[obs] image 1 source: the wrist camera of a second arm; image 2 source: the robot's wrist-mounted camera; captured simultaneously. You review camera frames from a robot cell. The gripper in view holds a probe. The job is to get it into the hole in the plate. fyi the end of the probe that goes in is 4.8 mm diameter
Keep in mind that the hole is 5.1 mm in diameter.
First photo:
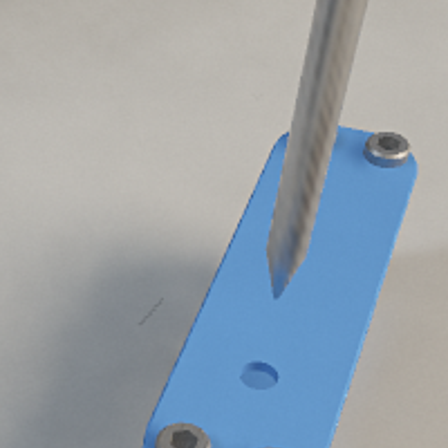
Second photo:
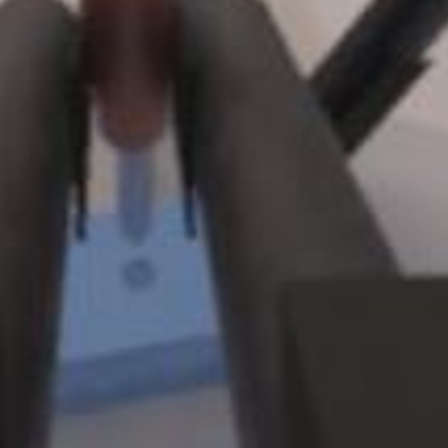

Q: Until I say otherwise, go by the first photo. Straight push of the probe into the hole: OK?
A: Yes. It's lined up and straight, so push it straight in.
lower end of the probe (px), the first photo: (276, 297)
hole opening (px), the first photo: (258, 375)
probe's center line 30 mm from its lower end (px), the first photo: (327, 68)
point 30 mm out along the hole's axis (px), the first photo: (301, 182)
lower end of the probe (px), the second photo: (136, 243)
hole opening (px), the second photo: (138, 275)
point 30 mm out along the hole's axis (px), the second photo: (135, 199)
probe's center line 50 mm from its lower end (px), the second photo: (130, 85)
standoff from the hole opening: 13.4 mm
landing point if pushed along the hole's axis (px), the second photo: (137, 275)
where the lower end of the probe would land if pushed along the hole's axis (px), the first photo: (258, 375)
